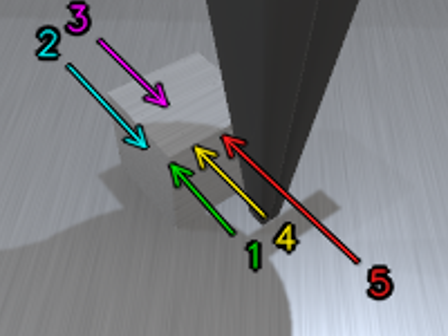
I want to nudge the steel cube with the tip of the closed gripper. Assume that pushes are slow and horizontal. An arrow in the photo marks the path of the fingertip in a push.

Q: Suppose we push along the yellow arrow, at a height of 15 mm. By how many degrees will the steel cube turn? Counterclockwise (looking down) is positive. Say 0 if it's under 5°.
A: 0
